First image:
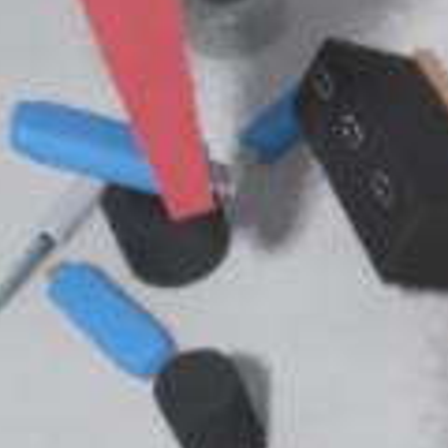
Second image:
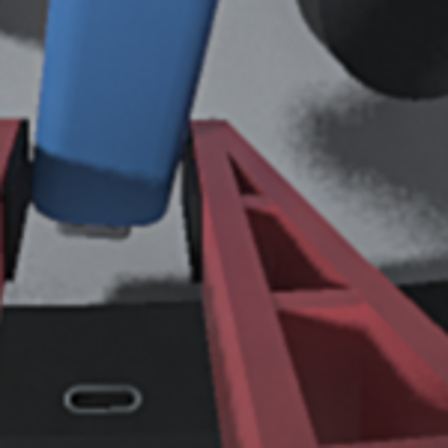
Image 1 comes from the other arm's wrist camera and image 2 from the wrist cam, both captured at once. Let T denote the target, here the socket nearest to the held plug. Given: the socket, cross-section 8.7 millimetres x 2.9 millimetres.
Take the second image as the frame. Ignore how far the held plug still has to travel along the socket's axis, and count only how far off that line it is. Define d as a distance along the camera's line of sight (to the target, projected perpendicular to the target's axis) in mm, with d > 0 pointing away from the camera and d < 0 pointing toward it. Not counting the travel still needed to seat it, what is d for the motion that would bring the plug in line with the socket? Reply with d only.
-4.1

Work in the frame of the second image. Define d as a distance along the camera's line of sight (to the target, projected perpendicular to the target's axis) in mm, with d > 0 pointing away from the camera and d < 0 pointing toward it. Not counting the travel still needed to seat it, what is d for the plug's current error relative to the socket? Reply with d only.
4.1

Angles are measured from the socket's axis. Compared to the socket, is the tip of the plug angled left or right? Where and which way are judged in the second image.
Left.

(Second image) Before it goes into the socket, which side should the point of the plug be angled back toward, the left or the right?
It should be angled back toward the right.

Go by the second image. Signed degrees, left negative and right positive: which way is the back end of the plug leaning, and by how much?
+7°
